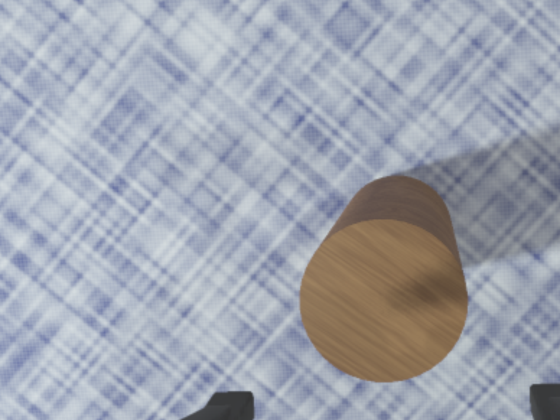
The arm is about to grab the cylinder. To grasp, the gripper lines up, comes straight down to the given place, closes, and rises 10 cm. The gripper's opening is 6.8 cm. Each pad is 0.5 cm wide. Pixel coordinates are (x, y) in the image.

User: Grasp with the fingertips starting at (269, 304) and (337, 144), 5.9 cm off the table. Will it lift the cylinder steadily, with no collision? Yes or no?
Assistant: No
